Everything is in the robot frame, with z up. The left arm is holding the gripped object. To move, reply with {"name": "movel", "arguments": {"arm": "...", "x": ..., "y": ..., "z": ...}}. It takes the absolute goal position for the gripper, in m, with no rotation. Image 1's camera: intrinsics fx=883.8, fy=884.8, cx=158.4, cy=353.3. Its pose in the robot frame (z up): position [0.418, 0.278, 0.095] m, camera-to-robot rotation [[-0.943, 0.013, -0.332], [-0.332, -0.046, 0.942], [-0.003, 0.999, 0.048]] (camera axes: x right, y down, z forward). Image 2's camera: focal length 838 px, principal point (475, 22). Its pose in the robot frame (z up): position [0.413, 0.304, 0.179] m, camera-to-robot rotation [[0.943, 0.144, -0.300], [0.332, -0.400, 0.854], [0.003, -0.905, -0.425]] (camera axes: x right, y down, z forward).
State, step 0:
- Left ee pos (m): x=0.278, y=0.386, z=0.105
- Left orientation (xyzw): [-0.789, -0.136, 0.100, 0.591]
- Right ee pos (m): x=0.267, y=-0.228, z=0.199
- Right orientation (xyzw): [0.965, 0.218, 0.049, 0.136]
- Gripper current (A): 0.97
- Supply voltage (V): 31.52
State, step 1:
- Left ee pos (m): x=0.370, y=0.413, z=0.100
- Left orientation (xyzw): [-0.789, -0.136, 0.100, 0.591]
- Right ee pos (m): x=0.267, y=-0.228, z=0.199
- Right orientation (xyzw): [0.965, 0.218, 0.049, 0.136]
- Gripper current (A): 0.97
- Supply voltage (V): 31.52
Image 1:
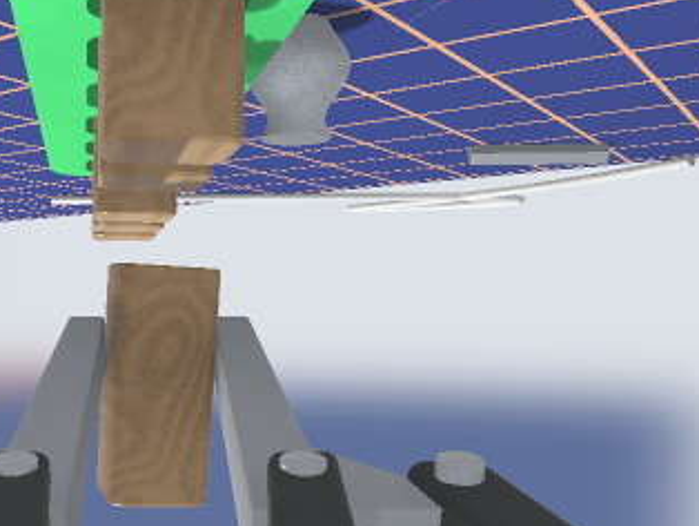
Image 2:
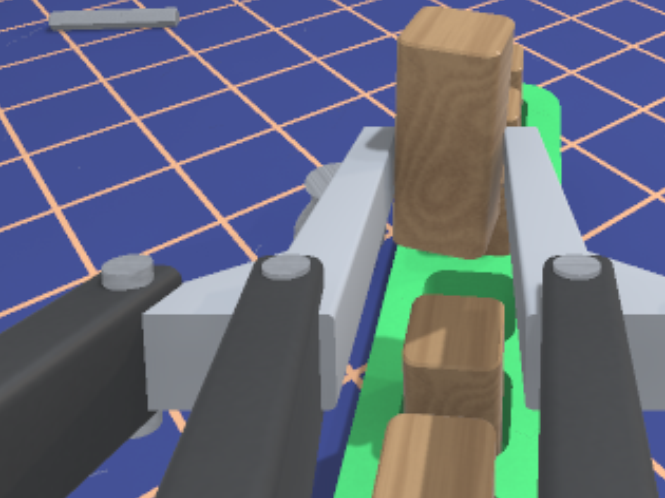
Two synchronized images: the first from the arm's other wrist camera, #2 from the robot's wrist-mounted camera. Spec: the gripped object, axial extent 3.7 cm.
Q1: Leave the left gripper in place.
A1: {"name": "movel", "arguments": {"arm": "left", "x": 0.370, "y": 0.413, "z": 0.100}}
